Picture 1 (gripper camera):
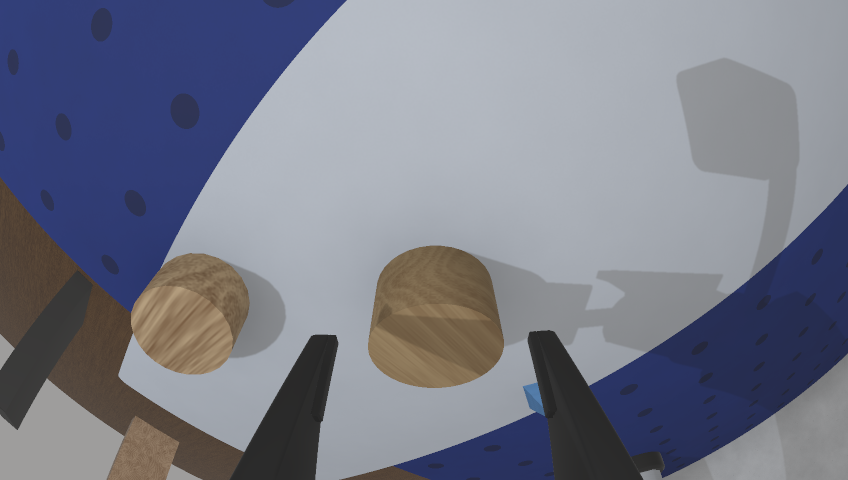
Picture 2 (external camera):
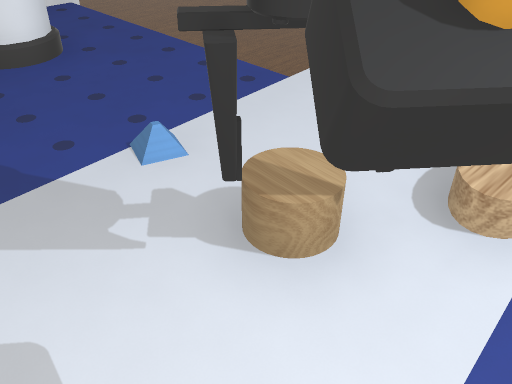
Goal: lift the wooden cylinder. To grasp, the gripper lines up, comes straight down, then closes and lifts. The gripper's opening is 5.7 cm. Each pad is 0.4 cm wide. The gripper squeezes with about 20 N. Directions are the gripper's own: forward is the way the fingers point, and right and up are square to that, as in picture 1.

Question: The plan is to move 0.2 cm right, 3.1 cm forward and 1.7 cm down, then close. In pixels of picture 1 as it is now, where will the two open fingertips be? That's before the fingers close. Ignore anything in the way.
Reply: [363, 307] and [509, 304]

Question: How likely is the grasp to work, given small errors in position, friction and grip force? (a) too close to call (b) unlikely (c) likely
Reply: c

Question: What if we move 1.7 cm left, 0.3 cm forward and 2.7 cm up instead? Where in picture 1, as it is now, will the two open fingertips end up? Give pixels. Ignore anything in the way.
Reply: [261, 261] and [475, 258]

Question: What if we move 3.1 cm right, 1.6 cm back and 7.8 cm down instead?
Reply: [441, 477] and [567, 465]

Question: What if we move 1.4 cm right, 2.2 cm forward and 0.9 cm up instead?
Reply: [386, 269] and [557, 265]

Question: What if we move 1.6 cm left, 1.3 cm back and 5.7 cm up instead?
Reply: [202, 191] and [499, 177]

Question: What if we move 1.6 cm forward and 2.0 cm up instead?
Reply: [335, 254] and [526, 250]

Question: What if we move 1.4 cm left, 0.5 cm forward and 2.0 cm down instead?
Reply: [312, 364] and [474, 365]

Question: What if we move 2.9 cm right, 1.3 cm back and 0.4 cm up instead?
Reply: [436, 366] and [633, 350]

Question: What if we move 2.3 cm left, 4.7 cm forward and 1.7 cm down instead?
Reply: [314, 281] and [445, 279]
